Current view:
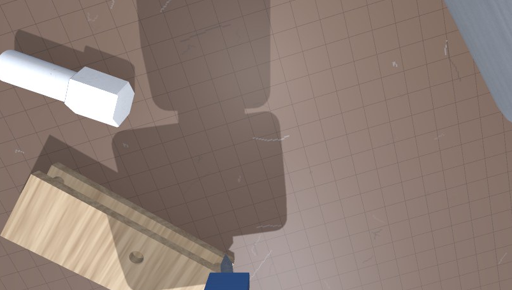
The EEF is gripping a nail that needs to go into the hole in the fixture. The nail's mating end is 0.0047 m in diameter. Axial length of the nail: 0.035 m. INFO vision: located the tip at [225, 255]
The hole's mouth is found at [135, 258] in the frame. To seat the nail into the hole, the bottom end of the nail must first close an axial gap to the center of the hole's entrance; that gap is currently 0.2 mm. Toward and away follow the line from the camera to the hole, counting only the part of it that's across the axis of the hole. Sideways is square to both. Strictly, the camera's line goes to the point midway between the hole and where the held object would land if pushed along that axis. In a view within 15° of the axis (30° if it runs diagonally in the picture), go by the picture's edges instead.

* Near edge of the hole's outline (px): [137, 252]
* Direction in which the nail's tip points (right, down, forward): [-0.18, -0.25, 0.95]
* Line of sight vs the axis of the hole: 39°
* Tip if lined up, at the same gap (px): [135, 258]
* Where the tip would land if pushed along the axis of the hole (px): [225, 254]
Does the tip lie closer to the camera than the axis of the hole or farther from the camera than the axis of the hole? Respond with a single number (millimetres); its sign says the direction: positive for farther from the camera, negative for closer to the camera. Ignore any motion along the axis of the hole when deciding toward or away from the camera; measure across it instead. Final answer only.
-16
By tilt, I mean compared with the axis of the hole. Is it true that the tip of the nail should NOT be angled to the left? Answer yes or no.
yes
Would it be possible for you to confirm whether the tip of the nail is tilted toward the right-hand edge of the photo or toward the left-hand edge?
It is tilted toward the left-hand edge.
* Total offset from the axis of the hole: 38 mm
